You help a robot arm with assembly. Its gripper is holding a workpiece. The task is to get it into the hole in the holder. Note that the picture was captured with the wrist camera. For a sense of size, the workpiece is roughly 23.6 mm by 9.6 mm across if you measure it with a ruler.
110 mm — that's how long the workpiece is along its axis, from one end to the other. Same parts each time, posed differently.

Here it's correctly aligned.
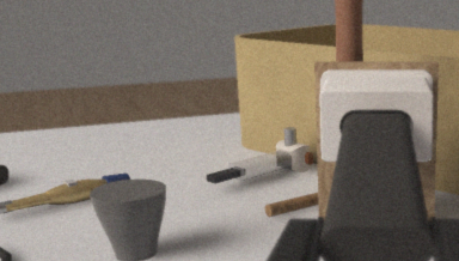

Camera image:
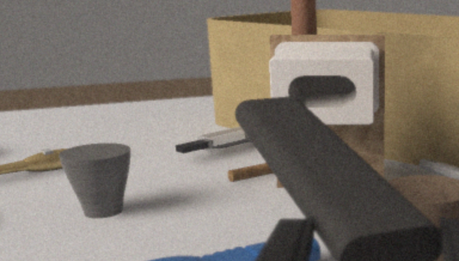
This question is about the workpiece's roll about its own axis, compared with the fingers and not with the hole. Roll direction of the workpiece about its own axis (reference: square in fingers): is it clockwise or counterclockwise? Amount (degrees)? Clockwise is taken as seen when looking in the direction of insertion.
1° clockwise
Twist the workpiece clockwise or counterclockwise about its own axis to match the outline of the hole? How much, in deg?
0°
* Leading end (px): (269, 111)
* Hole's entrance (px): (322, 91)
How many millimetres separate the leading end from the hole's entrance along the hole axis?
Unclear from nearly end-on: probably 10 to 39 mm. A side view would help.

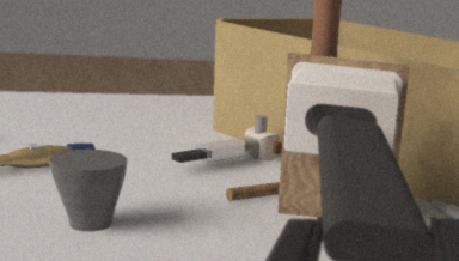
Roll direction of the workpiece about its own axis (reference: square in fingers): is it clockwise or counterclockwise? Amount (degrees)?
11° clockwise
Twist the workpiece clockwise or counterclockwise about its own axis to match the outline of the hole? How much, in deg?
5° counterclockwise
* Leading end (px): (350, 132)
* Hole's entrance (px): (341, 122)
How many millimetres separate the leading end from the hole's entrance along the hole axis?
Unclear from nearly end-on: probably 0 to 11 mm. A side view would help.

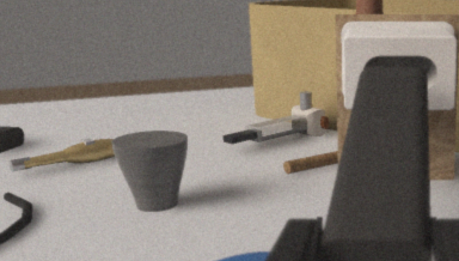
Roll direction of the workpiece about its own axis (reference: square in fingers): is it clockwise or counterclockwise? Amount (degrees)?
0°
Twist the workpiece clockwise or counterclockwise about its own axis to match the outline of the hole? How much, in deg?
0°
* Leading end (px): (393, 80)
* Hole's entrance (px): (399, 73)
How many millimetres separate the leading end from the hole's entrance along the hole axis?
Unclear from nearly end-on: probably 0 to 13 mm. A side view would help.

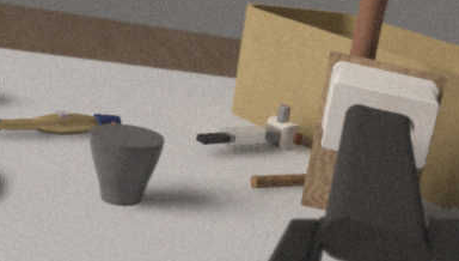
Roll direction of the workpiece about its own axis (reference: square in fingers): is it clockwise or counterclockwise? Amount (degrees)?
19° clockwise
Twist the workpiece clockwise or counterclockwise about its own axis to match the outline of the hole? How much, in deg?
6° counterclockwise
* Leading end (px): (377, 123)
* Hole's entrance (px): (379, 126)
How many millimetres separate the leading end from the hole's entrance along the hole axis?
Unclear from nearly end-on: probably 0 to 17 mm. A side view would help.

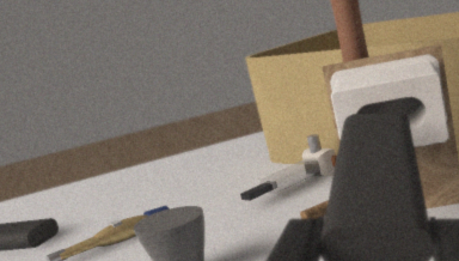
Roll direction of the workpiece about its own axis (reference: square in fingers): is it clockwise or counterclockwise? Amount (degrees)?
0°
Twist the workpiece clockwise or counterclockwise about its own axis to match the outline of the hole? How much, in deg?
11° counterclockwise
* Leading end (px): (376, 126)
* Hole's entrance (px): (390, 116)
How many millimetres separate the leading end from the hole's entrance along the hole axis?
Unclear from nearly end-on: probably 0 to 14 mm. A side view would help.

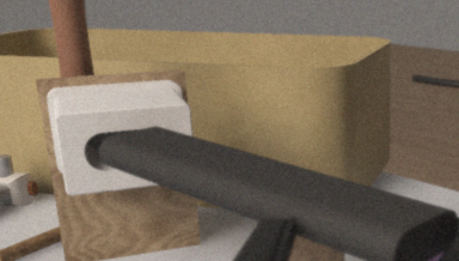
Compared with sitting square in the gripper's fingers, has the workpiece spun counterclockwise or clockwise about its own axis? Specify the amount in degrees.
1° clockwise
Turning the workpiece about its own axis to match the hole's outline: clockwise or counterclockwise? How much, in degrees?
0°
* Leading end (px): (134, 146)
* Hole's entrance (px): (129, 149)
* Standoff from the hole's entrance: 5.4 mm
